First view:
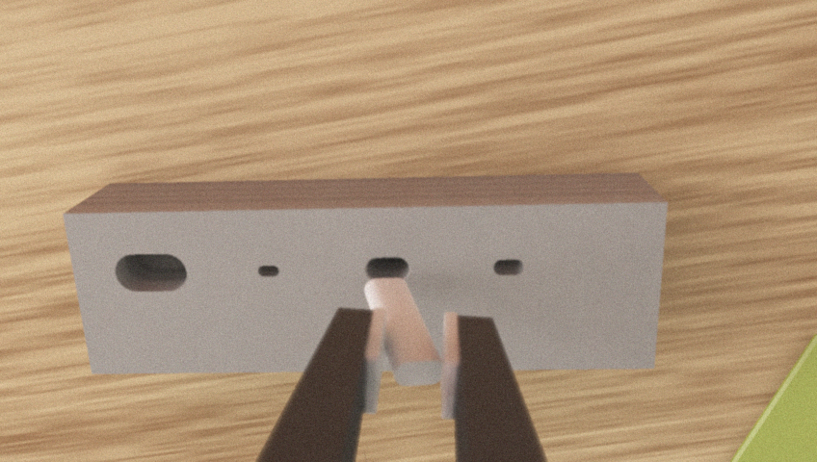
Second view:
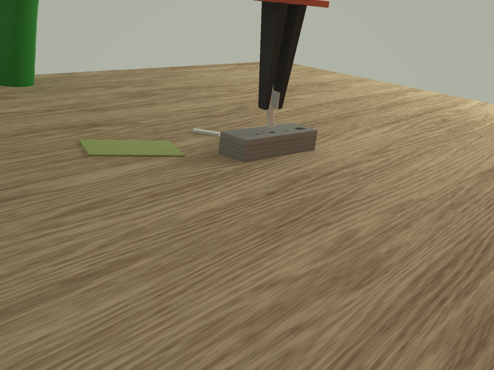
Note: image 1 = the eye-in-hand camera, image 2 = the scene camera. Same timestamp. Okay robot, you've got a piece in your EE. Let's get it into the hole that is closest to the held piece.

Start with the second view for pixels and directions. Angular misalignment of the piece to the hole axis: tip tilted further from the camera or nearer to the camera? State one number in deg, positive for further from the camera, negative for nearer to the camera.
8
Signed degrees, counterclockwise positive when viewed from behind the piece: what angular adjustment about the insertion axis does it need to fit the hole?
+5
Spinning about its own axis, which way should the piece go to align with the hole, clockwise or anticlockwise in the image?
It should go anticlockwise.
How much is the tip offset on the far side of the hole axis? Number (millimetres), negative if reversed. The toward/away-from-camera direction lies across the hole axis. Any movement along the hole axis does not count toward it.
1
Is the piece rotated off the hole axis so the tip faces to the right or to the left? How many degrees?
right, 12°
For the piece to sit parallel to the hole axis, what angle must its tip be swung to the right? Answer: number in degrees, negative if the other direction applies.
-12
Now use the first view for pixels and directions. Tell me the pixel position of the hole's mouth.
(387, 269)
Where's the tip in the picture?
(385, 288)
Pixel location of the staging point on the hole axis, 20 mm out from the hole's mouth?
(379, 318)
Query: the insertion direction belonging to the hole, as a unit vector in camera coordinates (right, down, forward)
[0.04, -0.32, 0.95]
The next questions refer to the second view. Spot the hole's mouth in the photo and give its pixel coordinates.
(272, 132)
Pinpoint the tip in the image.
(271, 126)
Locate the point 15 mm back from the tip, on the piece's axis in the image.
(269, 111)
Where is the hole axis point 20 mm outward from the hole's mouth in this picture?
(274, 110)
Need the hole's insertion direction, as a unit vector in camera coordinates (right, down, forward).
[-0.13, 0.95, 0.30]
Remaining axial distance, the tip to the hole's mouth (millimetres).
5 mm
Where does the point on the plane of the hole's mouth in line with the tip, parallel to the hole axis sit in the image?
(270, 131)
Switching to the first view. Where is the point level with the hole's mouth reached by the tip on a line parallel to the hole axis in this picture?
(387, 278)
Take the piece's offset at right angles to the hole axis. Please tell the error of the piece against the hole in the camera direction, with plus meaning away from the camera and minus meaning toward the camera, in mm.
+2 mm
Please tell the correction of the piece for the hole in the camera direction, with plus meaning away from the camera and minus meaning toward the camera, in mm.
-2 mm
